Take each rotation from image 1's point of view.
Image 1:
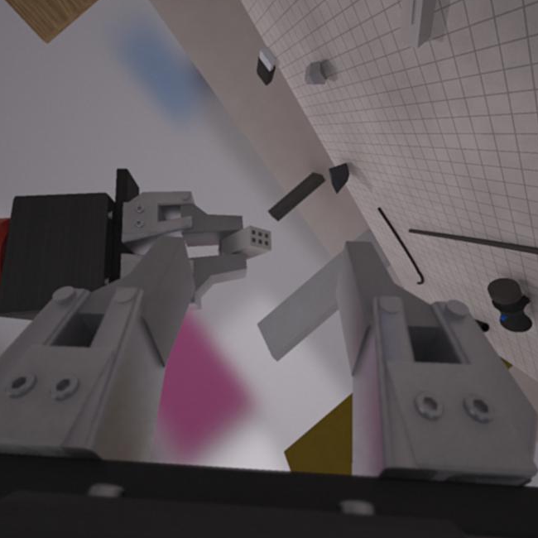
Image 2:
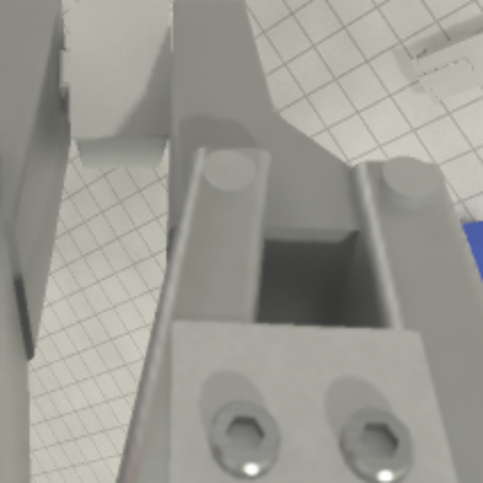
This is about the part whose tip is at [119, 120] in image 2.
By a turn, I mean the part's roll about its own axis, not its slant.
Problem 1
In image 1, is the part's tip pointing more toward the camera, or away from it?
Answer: Toward
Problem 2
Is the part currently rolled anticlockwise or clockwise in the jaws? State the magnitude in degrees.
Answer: 4 degrees clockwise
